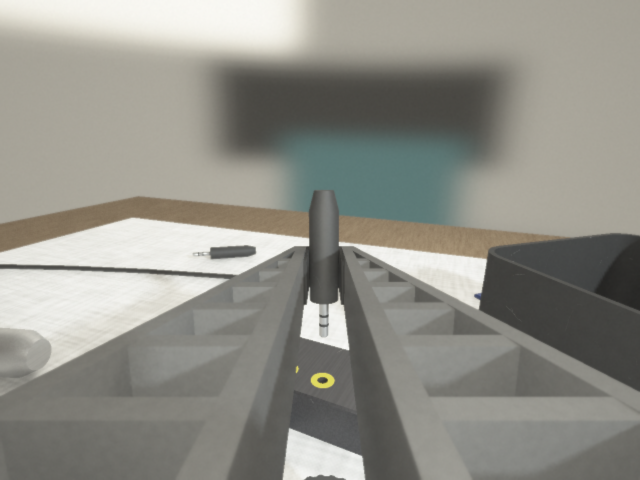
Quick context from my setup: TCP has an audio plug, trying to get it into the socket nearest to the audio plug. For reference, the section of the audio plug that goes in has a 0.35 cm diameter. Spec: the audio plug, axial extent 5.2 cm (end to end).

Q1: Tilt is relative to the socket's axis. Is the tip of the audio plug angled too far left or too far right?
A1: Too far right
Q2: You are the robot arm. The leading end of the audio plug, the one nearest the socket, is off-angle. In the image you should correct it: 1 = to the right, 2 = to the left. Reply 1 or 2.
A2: 2
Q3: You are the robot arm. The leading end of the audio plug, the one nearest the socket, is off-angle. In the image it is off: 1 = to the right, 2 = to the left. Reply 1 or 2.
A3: 1
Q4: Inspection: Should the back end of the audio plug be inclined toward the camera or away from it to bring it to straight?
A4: The back end should be inclined 6° toward the camera.
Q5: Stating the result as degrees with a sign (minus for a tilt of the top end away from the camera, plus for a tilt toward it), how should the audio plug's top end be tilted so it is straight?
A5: +6°
